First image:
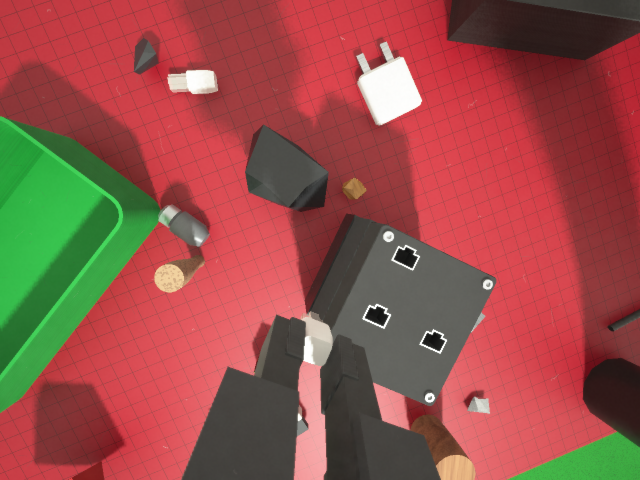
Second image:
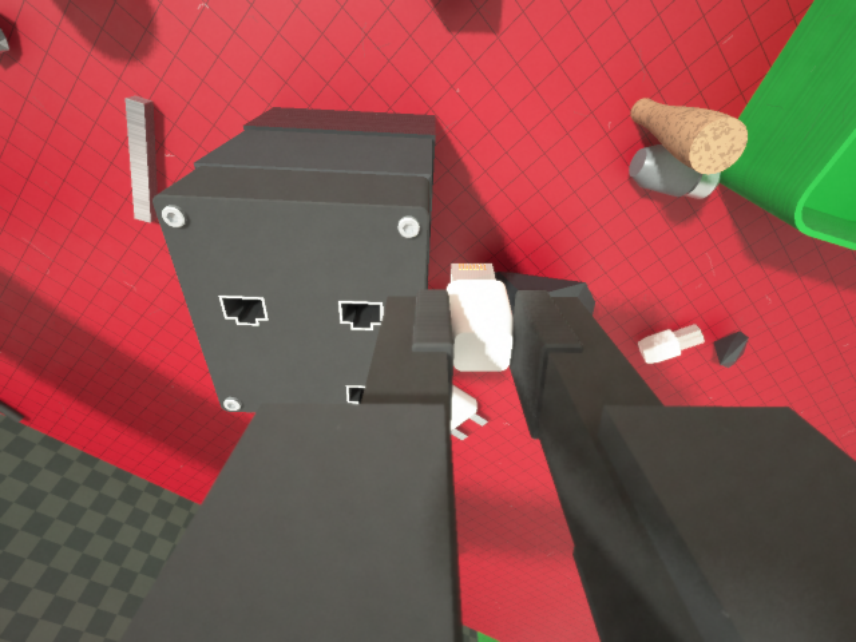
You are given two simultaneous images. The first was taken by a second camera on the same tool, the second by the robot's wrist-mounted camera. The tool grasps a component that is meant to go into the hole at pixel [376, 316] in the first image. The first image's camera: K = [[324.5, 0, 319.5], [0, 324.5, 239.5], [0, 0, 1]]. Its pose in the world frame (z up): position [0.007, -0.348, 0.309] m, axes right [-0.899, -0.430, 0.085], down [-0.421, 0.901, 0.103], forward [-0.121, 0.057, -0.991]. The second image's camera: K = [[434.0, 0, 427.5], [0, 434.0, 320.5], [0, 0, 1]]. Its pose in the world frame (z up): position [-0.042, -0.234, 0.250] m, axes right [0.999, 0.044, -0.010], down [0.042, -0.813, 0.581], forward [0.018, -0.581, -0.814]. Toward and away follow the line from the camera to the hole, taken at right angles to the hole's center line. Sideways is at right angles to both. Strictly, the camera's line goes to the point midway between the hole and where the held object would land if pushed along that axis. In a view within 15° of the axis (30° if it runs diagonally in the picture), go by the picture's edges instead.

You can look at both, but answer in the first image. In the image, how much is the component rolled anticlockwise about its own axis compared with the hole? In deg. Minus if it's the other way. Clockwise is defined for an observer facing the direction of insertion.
3
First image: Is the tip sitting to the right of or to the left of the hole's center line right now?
left
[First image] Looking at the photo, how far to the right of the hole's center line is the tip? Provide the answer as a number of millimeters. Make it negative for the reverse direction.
-34
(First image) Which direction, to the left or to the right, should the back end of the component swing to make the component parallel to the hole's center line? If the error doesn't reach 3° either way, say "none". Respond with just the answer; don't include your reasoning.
none
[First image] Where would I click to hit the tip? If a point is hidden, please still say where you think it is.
(310, 321)
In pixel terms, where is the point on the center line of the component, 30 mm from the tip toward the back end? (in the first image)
(314, 345)
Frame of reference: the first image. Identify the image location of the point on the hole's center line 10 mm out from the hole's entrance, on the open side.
(381, 323)
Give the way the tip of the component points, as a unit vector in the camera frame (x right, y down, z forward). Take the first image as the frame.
[-0.08, -0.10, 0.99]
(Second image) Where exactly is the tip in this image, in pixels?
(471, 273)
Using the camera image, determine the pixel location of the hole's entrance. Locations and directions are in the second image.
(361, 313)
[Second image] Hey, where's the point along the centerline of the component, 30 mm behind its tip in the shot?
(480, 336)
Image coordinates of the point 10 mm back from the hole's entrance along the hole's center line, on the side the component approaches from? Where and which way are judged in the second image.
(356, 332)
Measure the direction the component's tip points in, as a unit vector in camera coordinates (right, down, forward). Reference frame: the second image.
[0.01, -0.58, 0.81]
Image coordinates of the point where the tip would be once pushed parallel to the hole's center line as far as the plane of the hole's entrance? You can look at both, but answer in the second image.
(470, 270)
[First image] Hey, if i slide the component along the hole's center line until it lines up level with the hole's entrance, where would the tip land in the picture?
(310, 320)
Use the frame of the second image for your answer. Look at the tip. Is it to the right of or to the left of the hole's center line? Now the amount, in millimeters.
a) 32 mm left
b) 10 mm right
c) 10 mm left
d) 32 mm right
d
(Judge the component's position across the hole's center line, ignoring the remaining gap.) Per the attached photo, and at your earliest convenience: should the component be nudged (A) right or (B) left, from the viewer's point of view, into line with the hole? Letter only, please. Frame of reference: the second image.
B
